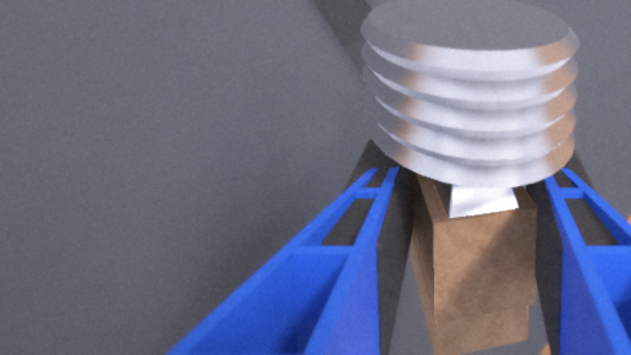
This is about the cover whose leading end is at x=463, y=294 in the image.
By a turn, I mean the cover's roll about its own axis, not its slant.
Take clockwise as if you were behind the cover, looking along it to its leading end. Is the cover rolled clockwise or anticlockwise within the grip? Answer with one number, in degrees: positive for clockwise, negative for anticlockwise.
-15
